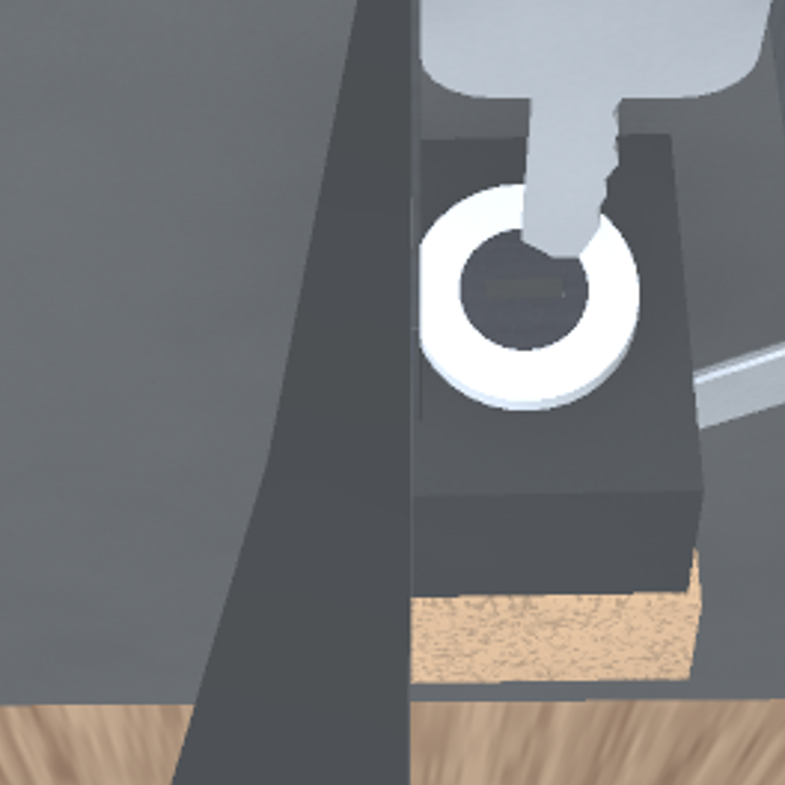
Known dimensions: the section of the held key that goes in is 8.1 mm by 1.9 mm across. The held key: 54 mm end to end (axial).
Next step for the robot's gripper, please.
Tilt the held key's back end 3 degrees left, pivoting on its leading end. Move the held key 4 mm left and 12 mm farther from the camera. Then slide it straight in.
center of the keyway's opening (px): [523, 288]
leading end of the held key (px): [565, 246]
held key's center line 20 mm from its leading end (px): [578, 133]
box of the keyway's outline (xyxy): [485, 277, 562, 298]
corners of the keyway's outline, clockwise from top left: [485, 279], [561, 277], [562, 297], [485, 298]
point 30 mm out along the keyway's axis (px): [520, 152]
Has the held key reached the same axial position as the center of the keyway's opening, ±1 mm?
no
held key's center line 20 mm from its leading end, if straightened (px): [566, 138]
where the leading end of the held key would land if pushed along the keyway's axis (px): [563, 397]
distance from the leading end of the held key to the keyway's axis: 13 mm
